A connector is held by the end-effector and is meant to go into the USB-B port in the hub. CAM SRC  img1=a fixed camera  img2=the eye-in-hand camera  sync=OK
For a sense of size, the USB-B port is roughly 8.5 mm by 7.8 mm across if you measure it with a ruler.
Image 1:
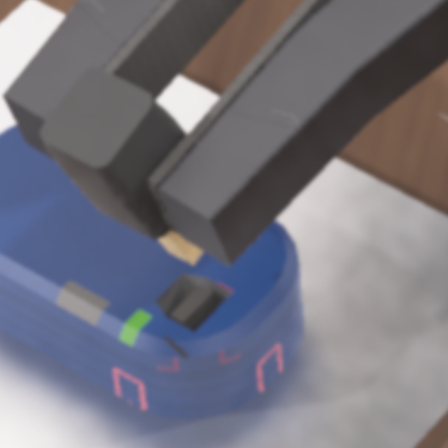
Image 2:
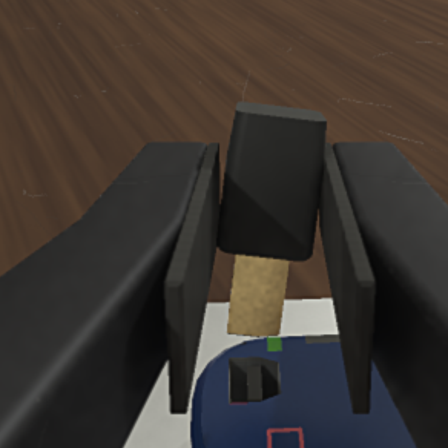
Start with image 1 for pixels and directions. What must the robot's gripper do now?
Tilt the connector's top 19° right and 9° away from the camera, pivoting on its bottom. Turn it 3° counterclockwise, as seen from its top. Shift the connector 1.2 mm left and 1.2 mm towards the camera. Then push it straight in.
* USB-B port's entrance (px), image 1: (190, 299)
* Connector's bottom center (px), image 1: (191, 231)
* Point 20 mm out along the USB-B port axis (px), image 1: (179, 202)
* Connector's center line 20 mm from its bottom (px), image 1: (130, 158)
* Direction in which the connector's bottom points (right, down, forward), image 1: [0.25, 0.47, 0.85]
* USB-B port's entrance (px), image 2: (254, 378)
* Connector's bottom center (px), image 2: (253, 324)
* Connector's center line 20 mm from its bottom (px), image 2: (270, 187)
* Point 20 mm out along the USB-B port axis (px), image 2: (252, 276)
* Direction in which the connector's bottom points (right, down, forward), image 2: [-0.12, 0.98, 0.12]
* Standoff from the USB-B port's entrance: 12.6 mm
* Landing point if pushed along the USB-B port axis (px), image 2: (254, 387)
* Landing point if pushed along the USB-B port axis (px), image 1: (198, 292)
